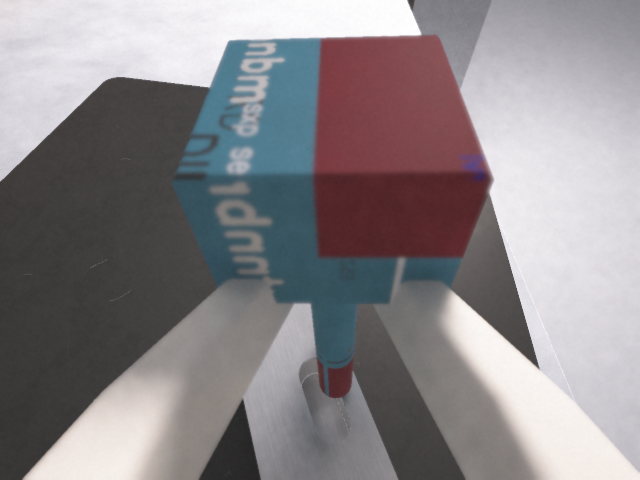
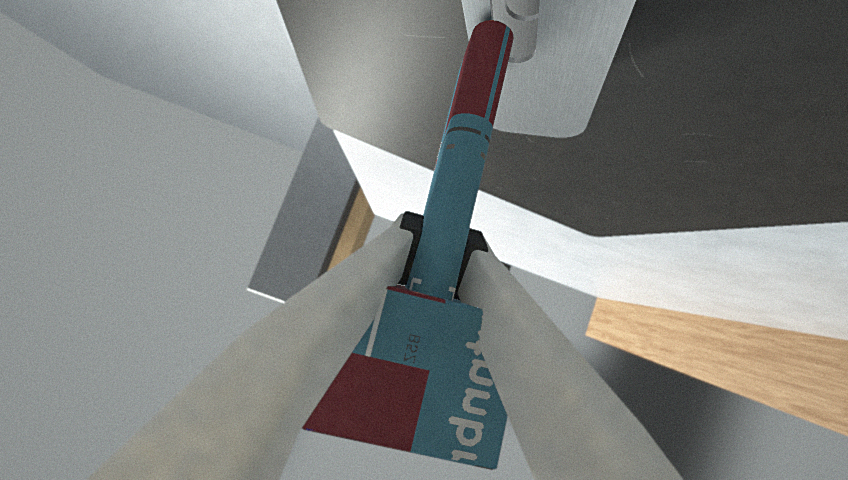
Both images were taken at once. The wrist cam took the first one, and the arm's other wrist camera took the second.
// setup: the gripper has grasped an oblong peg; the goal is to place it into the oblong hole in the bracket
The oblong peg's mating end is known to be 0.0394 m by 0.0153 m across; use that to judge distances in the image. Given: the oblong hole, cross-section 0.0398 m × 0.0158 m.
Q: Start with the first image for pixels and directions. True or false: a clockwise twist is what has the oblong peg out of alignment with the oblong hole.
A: True
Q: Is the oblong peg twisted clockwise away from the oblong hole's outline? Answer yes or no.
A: Yes
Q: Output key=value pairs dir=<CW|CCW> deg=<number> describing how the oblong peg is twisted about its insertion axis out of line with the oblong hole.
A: dir=CW deg=21
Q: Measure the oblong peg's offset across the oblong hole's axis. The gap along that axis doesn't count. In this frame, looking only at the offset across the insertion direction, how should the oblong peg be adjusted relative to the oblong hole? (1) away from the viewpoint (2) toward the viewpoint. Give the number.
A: 2
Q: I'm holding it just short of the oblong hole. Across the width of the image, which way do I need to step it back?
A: To the left.
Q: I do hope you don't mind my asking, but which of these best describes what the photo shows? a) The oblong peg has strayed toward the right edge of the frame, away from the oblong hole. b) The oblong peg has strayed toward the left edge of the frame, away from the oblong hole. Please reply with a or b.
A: a
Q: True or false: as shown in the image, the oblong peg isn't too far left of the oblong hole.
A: True
